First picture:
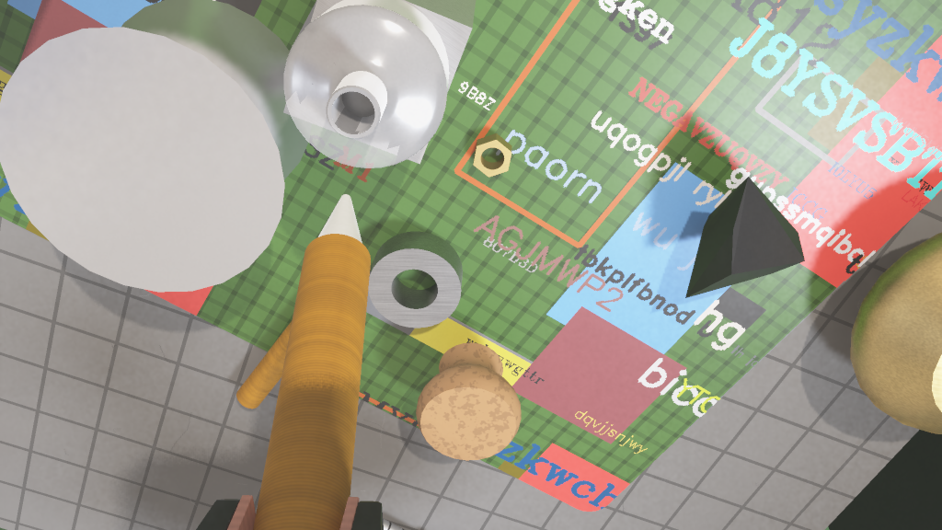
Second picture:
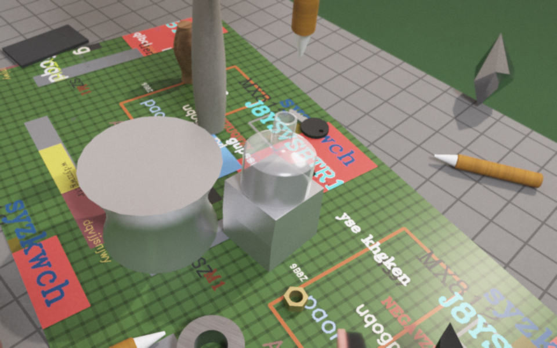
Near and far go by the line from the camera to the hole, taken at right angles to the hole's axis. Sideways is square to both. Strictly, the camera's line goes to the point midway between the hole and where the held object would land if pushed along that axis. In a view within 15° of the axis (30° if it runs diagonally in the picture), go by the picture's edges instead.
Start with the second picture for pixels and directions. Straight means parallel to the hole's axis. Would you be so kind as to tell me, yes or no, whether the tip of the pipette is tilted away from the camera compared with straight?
Yes
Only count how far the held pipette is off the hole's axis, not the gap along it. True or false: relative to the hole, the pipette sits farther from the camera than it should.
False
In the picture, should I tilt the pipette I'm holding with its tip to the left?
Yes
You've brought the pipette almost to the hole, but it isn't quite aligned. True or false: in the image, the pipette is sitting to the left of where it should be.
False
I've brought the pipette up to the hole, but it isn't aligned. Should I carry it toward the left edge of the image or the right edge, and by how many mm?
The left edge, 2.2 mm
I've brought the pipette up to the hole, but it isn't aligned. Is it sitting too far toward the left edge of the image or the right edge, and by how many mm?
The right edge, 2.2 mm
